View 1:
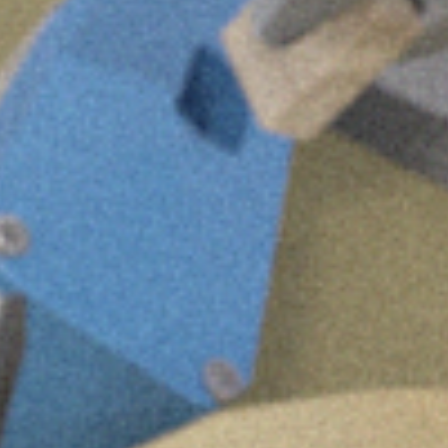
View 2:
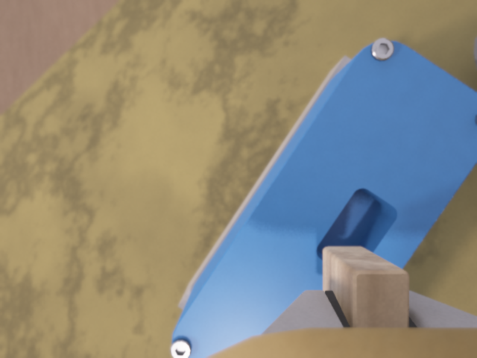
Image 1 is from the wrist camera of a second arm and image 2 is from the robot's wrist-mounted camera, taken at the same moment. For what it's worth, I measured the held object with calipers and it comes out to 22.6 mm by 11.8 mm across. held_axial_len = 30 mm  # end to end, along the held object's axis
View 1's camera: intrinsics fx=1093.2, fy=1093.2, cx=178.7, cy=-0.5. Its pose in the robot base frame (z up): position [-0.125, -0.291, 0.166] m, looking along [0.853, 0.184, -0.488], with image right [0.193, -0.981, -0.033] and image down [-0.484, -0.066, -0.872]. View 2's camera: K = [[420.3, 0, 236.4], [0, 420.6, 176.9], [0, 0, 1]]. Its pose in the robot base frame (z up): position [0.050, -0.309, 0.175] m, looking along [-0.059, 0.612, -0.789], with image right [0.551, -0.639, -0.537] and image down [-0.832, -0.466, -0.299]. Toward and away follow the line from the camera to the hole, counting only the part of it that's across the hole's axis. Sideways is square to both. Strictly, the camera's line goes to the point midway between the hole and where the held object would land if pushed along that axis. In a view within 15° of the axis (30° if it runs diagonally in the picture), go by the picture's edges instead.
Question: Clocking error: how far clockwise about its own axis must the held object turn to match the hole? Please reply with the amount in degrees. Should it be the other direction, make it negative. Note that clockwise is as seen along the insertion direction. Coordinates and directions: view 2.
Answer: 33
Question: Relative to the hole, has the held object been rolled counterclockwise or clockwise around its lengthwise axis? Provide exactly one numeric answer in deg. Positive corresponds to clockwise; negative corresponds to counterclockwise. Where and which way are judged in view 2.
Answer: -33
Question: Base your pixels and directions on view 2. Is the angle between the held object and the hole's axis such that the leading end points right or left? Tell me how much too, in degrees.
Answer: 3 degrees left
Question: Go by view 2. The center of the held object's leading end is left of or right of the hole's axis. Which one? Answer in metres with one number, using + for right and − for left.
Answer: -0.0076
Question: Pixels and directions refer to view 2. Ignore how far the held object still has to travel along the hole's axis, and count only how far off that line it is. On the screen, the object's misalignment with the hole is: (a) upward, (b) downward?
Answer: (b) downward
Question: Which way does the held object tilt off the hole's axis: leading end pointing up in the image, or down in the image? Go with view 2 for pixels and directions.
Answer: down
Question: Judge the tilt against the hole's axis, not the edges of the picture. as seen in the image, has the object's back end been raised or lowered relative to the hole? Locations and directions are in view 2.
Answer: it's been raised.
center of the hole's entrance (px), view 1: (217, 97)
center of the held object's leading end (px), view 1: (261, 87)
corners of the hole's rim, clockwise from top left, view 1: (198, 39), (258, 83), (239, 161), (172, 113)
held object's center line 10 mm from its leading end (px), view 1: (298, 50)
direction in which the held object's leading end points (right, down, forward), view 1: [-0.60, 0.67, 0.44]
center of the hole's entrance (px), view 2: (356, 232)
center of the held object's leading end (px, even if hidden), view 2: (343, 286)
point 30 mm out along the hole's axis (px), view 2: (387, 255)
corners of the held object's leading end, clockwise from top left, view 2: (324, 248), (362, 248), (362, 325), (324, 325)
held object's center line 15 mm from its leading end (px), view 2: (359, 303)
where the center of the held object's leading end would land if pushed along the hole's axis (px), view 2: (331, 270)
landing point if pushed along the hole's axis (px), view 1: (206, 142)
